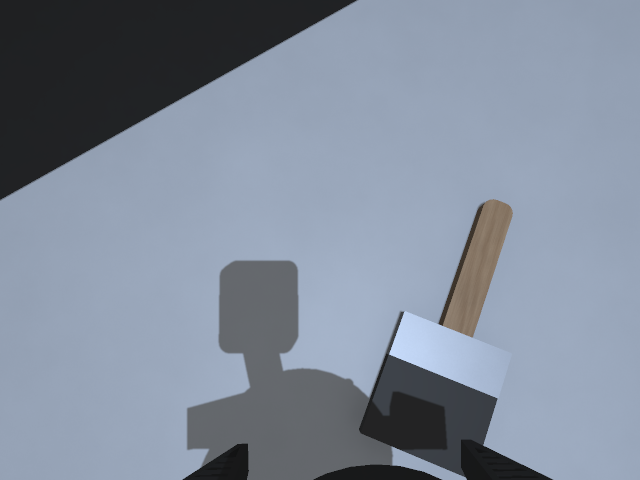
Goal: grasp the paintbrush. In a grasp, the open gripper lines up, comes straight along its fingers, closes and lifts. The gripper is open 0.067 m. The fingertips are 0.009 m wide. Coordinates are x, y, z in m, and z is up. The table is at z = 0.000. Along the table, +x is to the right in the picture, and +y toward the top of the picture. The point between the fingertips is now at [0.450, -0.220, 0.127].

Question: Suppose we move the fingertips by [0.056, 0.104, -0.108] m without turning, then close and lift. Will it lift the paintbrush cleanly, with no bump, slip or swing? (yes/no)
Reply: no

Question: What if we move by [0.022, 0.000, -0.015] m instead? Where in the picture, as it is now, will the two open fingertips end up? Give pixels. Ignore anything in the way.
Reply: [318, 446] and [511, 443]
